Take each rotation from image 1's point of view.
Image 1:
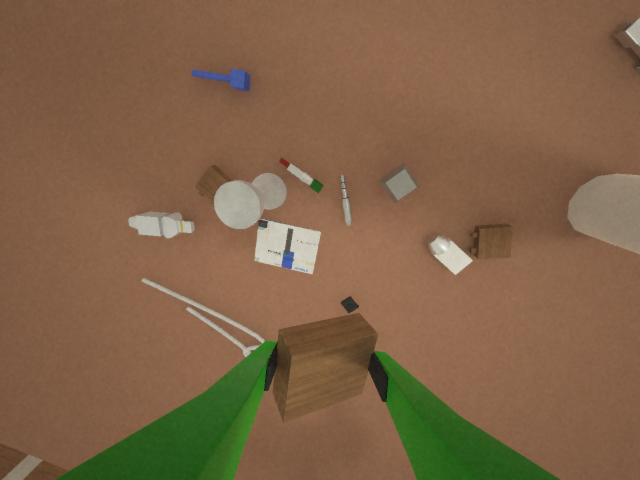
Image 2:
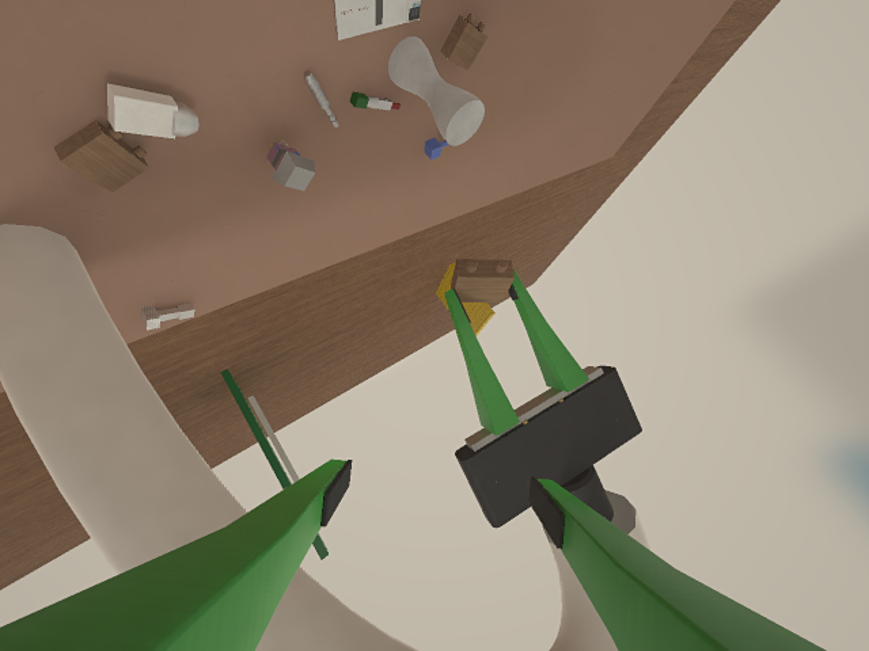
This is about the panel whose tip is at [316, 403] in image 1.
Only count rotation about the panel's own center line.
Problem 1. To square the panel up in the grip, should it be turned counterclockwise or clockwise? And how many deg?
28° clockwise
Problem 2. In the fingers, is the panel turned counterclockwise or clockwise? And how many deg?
28° counterclockwise
